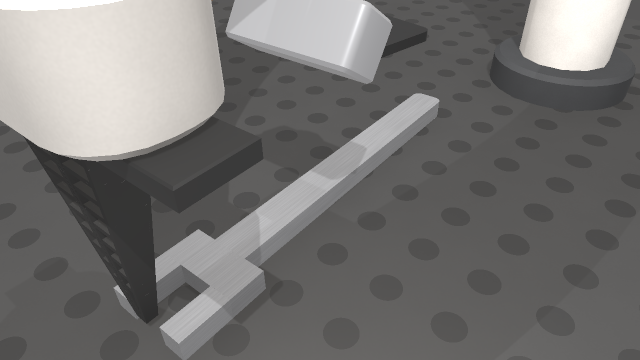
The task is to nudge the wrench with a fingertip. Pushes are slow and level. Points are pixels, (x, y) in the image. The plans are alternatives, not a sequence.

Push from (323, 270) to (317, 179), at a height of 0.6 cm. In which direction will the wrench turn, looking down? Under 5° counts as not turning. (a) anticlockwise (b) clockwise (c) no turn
c

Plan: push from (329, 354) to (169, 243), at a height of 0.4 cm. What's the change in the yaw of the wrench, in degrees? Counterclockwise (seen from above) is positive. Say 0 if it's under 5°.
-23

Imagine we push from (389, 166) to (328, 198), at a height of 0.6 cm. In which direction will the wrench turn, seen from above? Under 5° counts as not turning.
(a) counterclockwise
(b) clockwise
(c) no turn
c
